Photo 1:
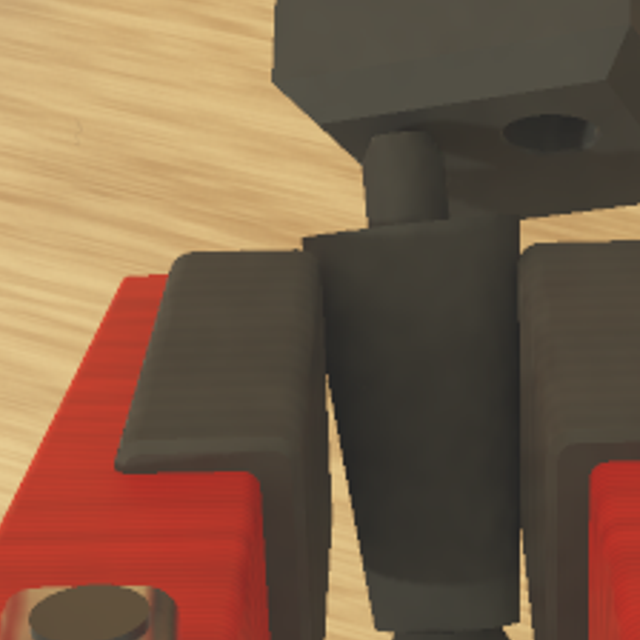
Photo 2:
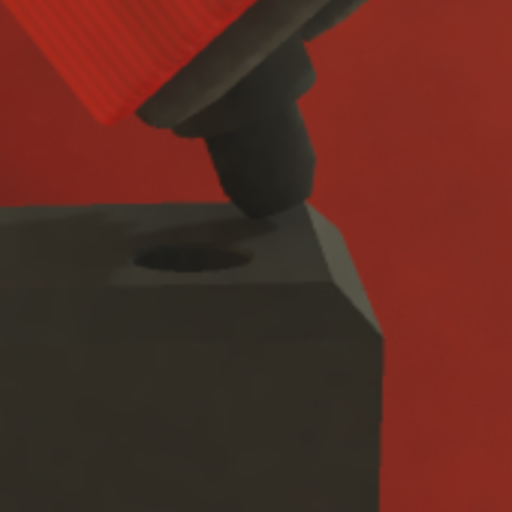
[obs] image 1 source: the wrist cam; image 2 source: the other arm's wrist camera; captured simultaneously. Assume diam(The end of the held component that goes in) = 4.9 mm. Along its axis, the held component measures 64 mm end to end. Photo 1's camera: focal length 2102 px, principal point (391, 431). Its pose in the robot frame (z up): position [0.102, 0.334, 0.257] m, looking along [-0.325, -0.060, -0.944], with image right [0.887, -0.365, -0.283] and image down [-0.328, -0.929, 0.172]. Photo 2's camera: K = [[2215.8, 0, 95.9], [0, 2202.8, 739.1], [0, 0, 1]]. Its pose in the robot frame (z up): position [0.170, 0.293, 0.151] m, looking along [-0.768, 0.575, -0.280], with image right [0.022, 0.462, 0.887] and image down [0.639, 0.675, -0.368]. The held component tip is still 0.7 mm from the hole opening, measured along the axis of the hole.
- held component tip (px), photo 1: (400, 134)
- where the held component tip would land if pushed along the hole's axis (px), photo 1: (400, 123)
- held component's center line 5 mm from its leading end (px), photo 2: (246, 109)
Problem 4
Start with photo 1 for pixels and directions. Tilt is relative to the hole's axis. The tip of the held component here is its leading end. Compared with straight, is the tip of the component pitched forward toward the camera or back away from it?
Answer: The tip is pitched forward toward the camera.
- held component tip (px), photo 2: (280, 205)
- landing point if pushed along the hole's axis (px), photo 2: (280, 219)
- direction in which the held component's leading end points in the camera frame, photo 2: [0.37, 0.85, 0.38]
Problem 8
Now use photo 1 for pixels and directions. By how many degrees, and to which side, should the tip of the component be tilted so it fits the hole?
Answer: 6° to the right
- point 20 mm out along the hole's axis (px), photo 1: (548, 462)
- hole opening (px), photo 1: (550, 135)
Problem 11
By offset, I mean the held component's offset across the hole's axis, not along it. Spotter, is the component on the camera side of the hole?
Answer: Yes
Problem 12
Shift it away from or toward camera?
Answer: Away
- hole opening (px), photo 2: (192, 256)
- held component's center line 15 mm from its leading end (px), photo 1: (424, 390)
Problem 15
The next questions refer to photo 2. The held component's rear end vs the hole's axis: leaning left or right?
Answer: left
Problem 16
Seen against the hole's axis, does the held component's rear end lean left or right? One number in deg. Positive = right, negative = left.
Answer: -20
